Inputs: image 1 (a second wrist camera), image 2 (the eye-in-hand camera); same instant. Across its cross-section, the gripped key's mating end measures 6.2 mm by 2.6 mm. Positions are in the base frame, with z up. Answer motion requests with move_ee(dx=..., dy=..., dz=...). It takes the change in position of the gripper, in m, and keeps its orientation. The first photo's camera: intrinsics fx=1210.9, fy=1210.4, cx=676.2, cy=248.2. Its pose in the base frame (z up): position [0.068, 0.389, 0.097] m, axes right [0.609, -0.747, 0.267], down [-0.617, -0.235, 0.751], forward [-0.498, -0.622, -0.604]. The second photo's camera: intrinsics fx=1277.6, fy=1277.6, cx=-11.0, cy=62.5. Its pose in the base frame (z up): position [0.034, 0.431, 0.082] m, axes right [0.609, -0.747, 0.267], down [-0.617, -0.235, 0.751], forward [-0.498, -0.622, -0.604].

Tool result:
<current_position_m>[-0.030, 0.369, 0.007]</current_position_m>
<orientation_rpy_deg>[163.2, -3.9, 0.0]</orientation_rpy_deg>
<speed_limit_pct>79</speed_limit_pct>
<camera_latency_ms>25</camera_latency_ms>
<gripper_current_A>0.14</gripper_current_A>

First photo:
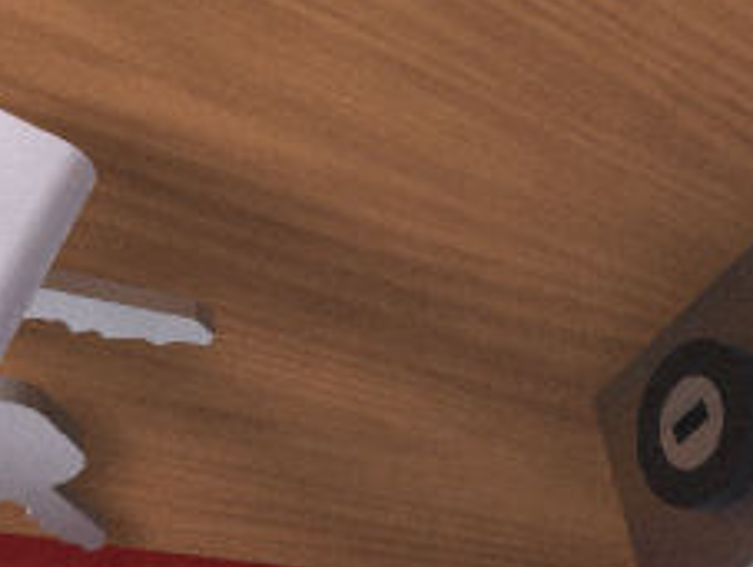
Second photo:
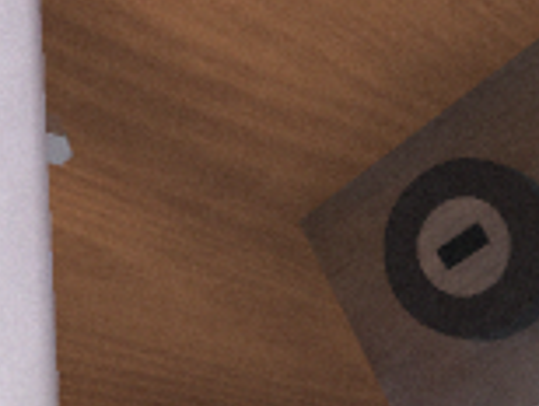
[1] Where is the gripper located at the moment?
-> [-0.030, 0.369, 0.007]

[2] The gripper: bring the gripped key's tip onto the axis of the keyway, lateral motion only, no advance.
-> move_ee(dx=0.008, dy=0.000, dz=0.006)

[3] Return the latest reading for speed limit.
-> 79%
